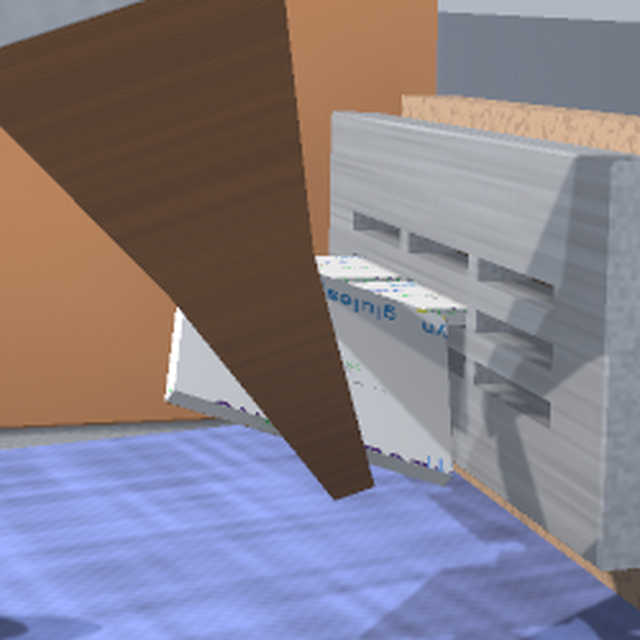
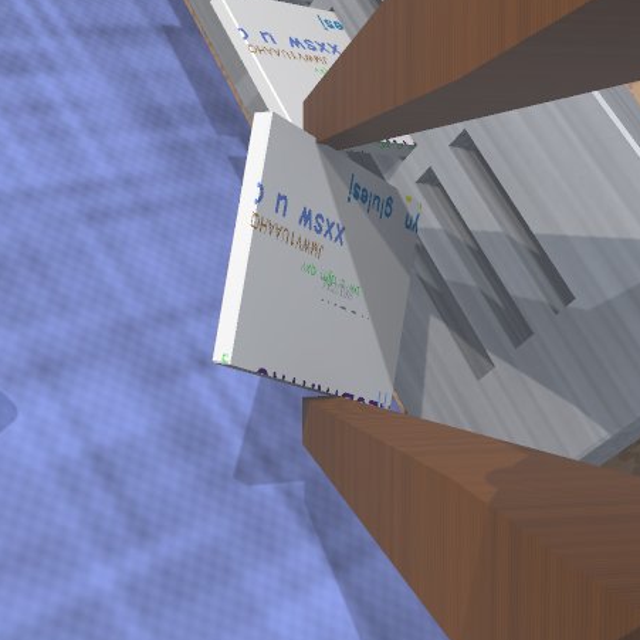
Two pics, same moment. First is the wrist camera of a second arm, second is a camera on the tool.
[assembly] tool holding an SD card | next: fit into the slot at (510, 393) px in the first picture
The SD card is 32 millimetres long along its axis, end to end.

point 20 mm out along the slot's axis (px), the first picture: (343, 401)
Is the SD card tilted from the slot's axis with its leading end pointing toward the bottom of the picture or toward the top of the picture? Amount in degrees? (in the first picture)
19.3 degrees down
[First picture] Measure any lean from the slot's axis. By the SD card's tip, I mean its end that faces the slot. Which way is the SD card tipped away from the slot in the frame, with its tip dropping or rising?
dropping
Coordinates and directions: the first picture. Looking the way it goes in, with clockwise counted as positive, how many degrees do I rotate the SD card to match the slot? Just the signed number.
-38.4
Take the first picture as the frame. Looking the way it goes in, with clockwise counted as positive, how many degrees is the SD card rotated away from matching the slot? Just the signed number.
+38.4
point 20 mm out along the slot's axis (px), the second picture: (313, 287)
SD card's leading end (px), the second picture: (398, 306)
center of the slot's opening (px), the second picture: (436, 288)
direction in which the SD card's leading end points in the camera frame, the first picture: [0.87, 0.32, 0.37]
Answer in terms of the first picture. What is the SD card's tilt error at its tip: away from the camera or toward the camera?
The tip is off by 4.0° away from the camera.
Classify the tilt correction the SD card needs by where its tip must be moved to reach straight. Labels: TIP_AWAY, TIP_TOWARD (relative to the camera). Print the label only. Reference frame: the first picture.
TIP_TOWARD
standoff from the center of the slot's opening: 8.8 mm
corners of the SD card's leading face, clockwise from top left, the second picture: (405, 204), (422, 204), (390, 410), (373, 408)
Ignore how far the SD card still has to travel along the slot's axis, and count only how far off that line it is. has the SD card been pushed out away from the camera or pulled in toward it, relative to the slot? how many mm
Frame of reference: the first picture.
pulled in toward the camera, 2.9 mm
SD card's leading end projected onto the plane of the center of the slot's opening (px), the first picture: (519, 395)
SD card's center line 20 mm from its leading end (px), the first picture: (283, 345)
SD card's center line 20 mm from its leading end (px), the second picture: (308, 265)
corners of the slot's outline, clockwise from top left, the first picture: (474, 360), (550, 402), (550, 429), (473, 384)
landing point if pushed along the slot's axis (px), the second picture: (449, 305)
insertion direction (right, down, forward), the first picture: [0.93, -0.01, 0.36]
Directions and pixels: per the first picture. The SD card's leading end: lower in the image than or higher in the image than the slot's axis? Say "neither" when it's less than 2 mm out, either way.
neither
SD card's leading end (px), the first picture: (446, 398)
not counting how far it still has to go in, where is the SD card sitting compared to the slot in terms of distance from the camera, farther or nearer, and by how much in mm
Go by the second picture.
nearer, 2.1 mm
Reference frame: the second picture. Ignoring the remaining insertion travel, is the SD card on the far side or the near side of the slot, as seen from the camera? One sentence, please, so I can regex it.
It is on the near side.
